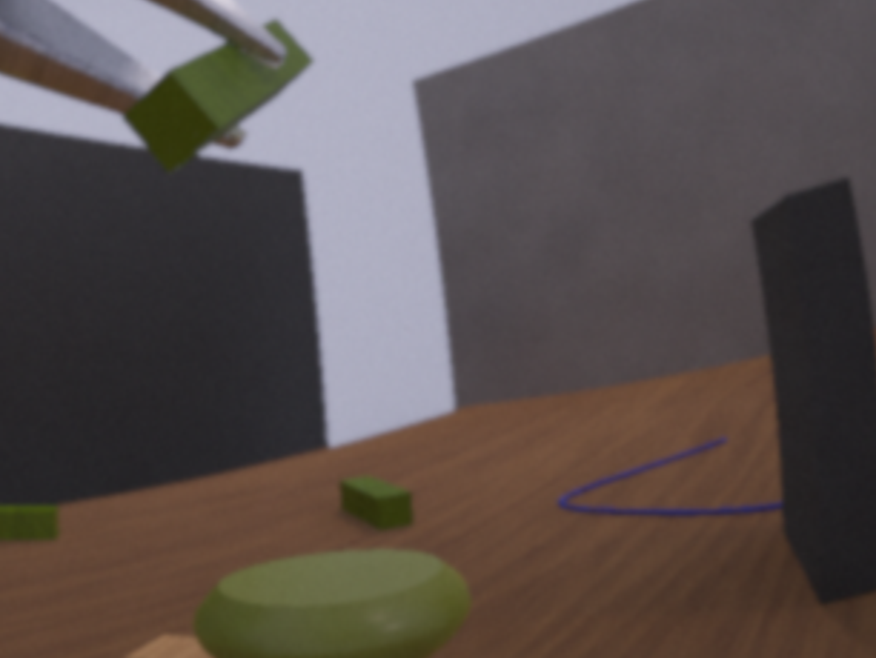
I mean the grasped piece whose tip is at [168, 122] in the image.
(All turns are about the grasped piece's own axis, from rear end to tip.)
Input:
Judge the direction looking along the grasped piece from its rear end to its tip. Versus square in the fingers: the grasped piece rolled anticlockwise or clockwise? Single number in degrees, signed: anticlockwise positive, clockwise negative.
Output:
+20

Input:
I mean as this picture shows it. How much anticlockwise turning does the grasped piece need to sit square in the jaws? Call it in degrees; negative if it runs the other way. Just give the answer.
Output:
+20
